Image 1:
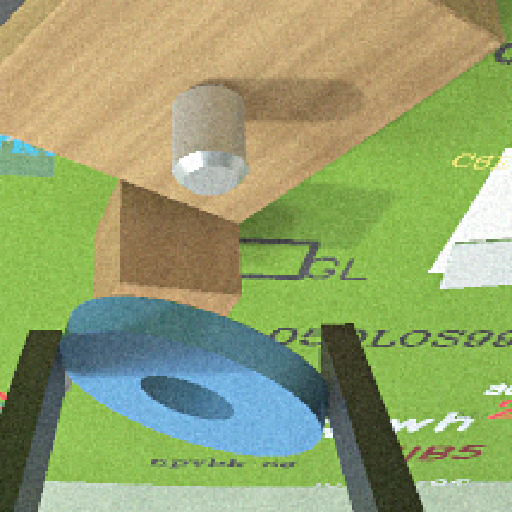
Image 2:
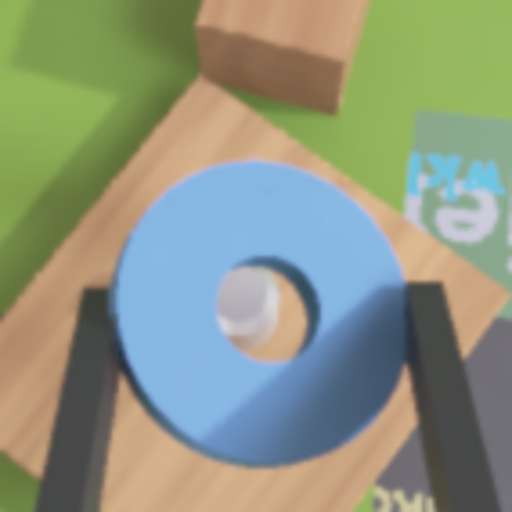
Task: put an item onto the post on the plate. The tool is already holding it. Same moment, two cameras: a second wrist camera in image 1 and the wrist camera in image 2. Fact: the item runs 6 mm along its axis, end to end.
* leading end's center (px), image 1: (198, 364)
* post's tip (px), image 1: (211, 180)
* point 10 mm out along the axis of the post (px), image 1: (212, 227)
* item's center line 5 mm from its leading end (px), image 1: (188, 393)
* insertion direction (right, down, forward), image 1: [-0.01, -0.79, 0.62]
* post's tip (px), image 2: (238, 293)
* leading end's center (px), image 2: (255, 318)
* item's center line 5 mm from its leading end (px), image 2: (267, 310)
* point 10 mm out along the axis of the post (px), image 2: (236, 279)
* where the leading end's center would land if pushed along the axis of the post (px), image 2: (257, 370)
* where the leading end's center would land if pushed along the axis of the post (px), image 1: (193, 139)
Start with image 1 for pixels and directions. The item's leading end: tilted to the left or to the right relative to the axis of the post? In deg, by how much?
right, 19 degrees
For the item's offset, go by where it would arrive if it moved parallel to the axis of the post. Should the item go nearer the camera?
No
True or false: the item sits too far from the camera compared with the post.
False
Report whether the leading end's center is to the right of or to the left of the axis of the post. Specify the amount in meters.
left, 0.0030 m
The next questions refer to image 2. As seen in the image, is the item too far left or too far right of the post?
Too far right
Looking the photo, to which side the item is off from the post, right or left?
Right
